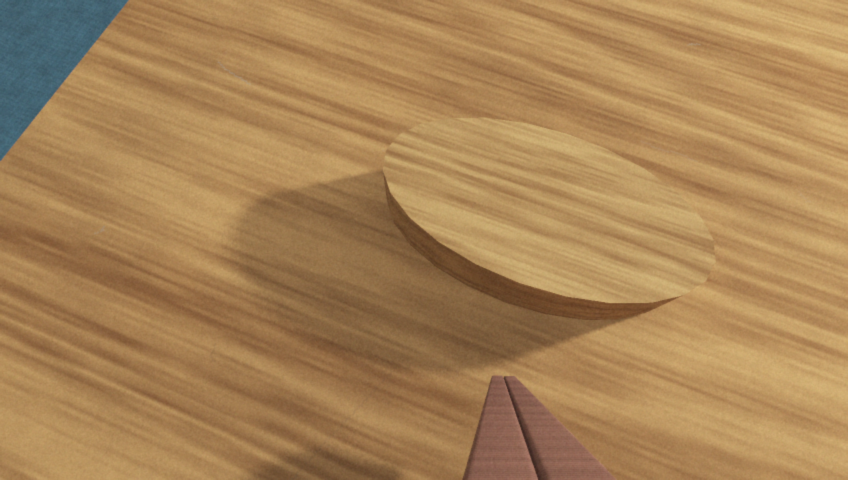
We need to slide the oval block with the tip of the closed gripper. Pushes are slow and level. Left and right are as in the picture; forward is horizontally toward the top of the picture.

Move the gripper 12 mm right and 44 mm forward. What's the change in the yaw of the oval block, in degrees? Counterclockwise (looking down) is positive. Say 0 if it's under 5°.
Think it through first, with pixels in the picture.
The push goes from [500, 403] to [538, 219].
In the picture, it goes mostly up.
The center of mass is at [535, 219]. Projected to the push's height, it's at [540, 210].
The push's line passes through the center of mass.
Pushing up, through the center of mass, slides it with almost no turn.
Answer: 0
